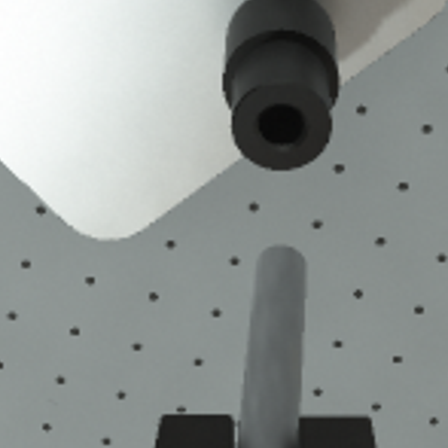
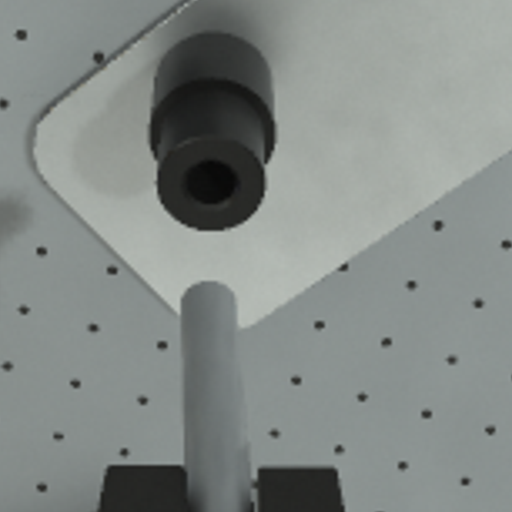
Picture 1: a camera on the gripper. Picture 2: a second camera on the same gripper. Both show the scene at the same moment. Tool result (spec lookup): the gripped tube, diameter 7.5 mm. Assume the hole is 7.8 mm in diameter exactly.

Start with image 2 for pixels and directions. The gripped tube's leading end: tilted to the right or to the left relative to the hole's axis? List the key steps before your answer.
Leading end at (208, 304)
30 mm back along its center line: (216, 446)
If it were straight, that would be at (204, 446)
The difference has a component of 11.4 px to the right
At about 8.66 px/mm, that's 11.4 / 8.66 = 1.3 mm
Its rear end leans asin(1.3 / 30) = 2° that way, so its leading end points to the left
So: Left
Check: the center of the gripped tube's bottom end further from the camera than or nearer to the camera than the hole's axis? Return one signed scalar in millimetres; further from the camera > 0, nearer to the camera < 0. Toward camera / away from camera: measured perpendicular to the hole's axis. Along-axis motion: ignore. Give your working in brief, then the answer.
Image 2: leading end at (208, 304), hole at (211, 185)
Image 1: leading end at (281, 266), hole at (281, 127)
Let g be the gap along the axis, d the offset away from image 2's camera, and s the offset to the right in image 2
s ≈ 0.1 mm
In image 2 it looks 15.9 mm out along the axis: 0.48 g + 0.88 d = 15.9
In image 1 it looks 20.3 mm out along the axis: 0.46 g - 0.89 d - 0.03 s = 20.3
Solving: g = 38.5 mm, d = -2.9 mm
So: -2.9
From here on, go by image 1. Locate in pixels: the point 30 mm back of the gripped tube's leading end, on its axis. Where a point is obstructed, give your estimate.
(271, 396)
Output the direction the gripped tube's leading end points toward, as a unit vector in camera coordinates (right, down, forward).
[0.03, -0.49, 0.87]
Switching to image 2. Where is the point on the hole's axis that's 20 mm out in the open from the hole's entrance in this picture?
(209, 251)
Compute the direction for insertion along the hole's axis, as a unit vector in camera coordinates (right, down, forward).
[-0.01, -0.49, 0.87]
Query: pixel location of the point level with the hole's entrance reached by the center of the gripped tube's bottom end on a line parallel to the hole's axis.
(212, 168)
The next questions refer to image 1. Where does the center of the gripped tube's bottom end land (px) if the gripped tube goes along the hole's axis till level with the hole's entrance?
(280, 143)
